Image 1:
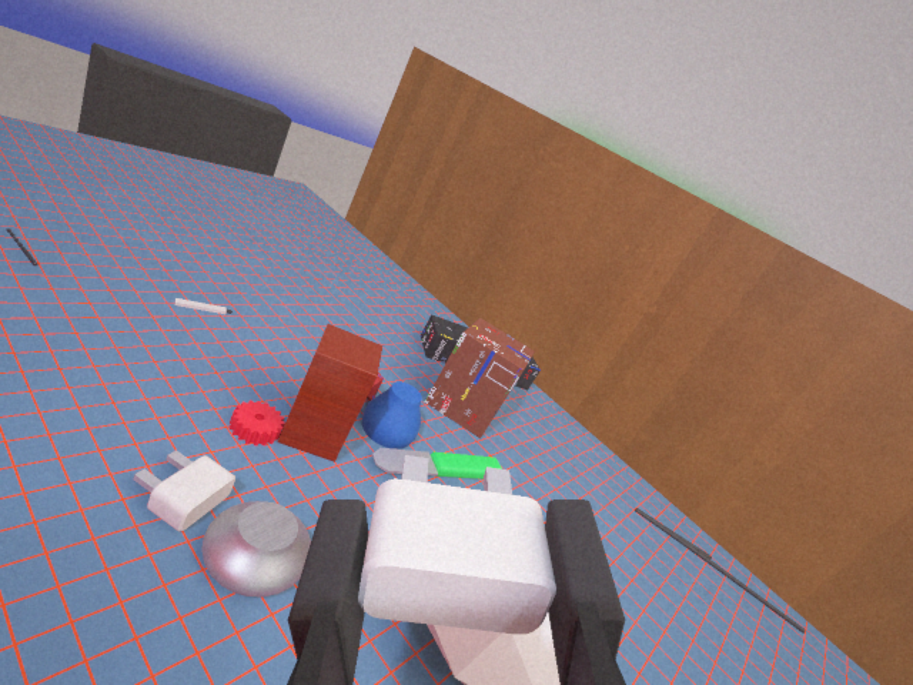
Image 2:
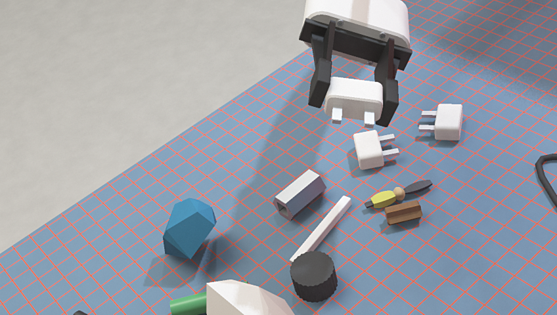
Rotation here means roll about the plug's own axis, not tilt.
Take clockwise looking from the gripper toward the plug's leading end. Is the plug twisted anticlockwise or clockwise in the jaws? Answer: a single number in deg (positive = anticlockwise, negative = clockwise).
-11
